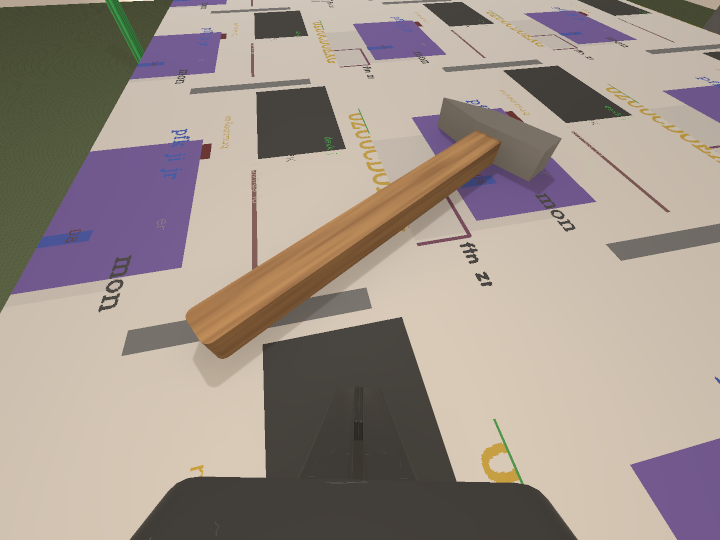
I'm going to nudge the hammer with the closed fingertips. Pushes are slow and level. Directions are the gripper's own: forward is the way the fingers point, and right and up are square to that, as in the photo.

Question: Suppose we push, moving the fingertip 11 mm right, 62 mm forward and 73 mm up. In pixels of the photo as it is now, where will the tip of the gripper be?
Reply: [382, 213]

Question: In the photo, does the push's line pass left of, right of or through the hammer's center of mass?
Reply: Left of it

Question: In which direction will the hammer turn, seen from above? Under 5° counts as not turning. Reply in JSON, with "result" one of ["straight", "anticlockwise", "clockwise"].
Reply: {"result": "clockwise"}

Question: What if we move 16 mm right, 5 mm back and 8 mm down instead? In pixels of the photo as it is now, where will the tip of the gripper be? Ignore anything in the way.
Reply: [405, 424]
